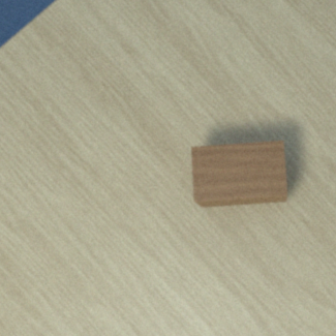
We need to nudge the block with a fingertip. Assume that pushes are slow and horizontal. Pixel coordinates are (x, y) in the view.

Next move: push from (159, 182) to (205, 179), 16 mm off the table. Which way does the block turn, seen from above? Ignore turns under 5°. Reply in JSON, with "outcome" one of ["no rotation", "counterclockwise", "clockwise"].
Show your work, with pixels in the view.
In the view, it goes mostly right.
The center of mass is at (241, 175).
The push's line passes through the center of mass.
Pushing right, through the center of mass, slides it with almost no turn.
Answer: {"outcome": "no rotation"}
